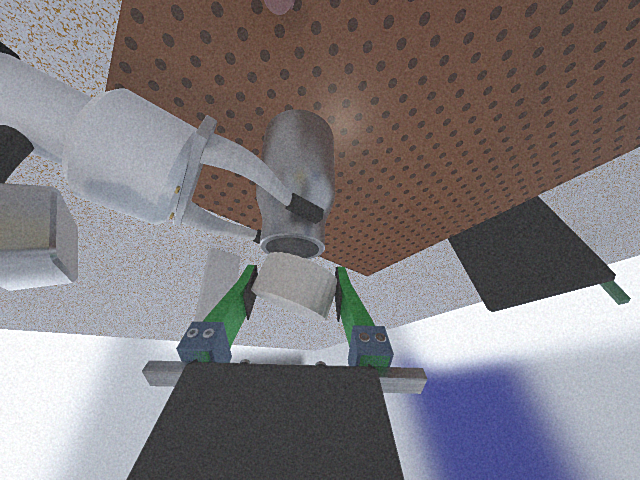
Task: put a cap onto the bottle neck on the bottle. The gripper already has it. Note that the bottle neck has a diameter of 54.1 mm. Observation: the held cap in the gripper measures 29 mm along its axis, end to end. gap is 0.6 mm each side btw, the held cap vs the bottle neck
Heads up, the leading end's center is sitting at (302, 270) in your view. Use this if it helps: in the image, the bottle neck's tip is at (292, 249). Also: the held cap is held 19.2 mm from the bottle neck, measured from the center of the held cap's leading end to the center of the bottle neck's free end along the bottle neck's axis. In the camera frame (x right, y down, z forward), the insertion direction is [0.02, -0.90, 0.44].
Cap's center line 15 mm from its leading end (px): (295, 288)
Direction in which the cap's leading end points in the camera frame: [0.35, -0.84, 0.42]
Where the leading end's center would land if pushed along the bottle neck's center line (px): (303, 248)
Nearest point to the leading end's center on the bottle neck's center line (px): (291, 271)
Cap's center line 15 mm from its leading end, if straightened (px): (301, 289)
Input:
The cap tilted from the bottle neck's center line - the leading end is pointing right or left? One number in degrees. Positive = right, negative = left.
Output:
19
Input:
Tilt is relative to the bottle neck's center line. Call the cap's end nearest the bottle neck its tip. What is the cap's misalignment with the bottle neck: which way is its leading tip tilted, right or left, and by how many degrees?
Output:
Right, 19 degrees
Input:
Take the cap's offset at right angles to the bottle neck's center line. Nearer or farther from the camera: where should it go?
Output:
farther
